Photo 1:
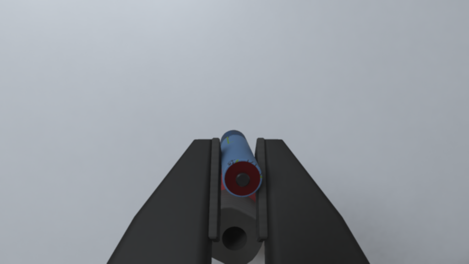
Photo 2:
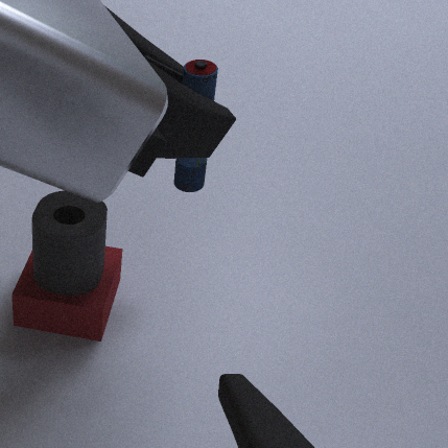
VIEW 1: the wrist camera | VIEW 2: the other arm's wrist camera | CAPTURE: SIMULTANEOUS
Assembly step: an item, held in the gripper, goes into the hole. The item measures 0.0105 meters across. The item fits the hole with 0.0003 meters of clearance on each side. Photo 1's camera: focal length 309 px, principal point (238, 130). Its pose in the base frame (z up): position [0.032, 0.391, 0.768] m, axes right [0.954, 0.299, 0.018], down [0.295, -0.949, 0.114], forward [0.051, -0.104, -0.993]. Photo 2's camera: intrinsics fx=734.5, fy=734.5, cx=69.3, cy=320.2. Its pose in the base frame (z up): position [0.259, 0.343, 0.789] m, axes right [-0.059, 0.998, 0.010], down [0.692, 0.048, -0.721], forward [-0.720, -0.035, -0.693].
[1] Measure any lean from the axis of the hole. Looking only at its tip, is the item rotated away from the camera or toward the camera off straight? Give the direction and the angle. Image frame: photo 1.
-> Toward the camera, 3.6°
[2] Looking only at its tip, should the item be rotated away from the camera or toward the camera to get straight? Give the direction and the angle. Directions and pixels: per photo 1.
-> Away from the camera, 3.6°
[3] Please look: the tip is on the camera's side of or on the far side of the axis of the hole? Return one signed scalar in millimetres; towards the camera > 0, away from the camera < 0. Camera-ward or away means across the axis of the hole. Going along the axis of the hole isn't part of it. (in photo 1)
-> 43.2
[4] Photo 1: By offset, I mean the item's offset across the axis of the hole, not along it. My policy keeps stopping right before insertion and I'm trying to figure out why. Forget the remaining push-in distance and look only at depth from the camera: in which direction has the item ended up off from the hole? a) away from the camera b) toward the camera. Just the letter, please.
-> b
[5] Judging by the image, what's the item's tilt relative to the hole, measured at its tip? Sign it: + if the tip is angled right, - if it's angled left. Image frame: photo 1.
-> -2.9°
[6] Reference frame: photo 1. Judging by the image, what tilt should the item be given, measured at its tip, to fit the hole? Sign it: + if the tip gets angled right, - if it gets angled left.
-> 2.9°
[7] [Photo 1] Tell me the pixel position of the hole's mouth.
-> (234, 238)
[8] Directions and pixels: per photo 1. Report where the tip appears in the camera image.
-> (233, 142)
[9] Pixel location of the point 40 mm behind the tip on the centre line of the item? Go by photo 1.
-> (241, 173)
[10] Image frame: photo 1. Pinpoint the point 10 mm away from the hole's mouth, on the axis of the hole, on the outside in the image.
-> (234, 250)
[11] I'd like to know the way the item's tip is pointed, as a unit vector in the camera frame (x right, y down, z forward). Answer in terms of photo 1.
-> [-0.07, -0.17, 0.98]
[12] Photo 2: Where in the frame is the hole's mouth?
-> (69, 215)
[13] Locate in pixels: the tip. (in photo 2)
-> (188, 183)
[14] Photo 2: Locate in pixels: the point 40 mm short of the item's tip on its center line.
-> (199, 79)
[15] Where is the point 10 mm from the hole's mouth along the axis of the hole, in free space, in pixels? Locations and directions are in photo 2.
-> (69, 190)
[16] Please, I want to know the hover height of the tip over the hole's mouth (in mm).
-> 5.9 mm
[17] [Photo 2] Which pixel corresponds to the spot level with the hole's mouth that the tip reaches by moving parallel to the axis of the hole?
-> (186, 198)
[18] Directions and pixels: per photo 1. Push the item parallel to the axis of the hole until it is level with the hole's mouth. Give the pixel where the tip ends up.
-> (233, 140)
